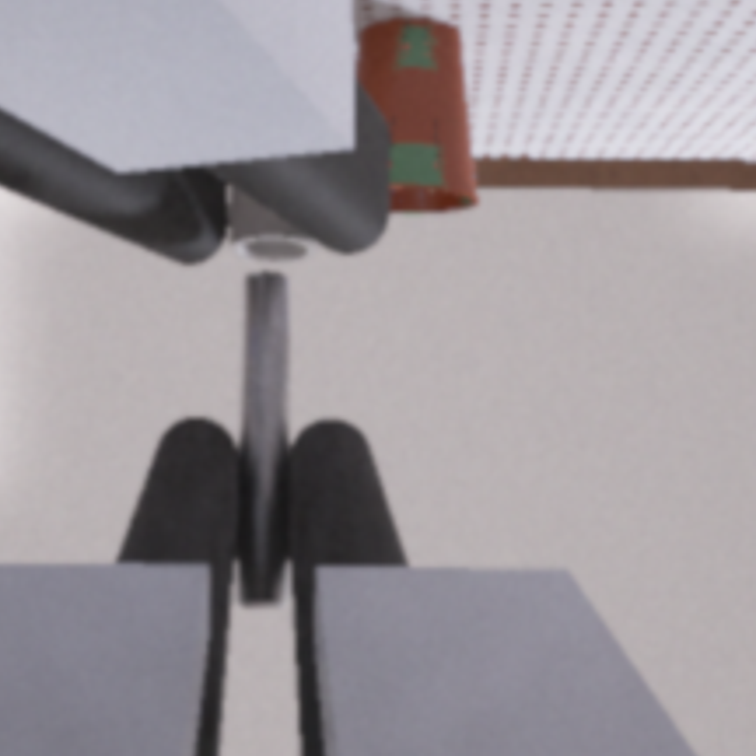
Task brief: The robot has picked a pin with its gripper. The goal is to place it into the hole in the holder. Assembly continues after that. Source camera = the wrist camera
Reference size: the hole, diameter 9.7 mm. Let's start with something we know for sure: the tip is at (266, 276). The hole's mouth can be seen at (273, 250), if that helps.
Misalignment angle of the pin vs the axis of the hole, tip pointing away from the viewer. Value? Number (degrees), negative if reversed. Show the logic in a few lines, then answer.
If it were straight, the pin would be seen about 73° from end-on
It's seen about 73° from end-on
Its rear end leans 73 - 73 = 0°
=> 0

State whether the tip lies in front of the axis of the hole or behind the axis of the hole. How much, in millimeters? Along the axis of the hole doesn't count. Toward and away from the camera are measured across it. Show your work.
Tip at (266, 276), hole at (273, 250)
Gap along the axis ≈ 4.4 mm
Pushed straight in, it lands at (266, 248)
Its miss has a component of 2.0 px toward the viewer
Scale that way ≈ 2.03 px/mm
Offset = 2.0 / 2.03 = 1.0 mm
=> in front, 1.0 mm

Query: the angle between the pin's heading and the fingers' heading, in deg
66°

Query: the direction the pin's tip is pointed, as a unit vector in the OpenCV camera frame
[0.01, -0.99, 0.17]

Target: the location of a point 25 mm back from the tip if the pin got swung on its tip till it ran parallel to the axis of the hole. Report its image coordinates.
(264, 437)

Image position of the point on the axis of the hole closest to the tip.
(272, 278)
